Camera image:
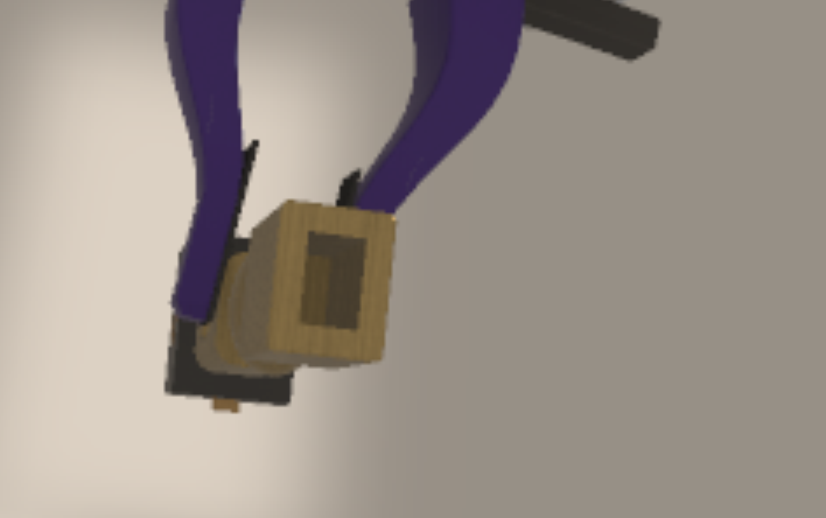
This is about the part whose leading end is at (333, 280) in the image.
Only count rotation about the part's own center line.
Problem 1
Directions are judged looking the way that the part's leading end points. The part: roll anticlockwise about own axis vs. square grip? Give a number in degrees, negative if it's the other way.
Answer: -8
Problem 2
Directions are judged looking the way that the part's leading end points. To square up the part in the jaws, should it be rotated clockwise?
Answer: No
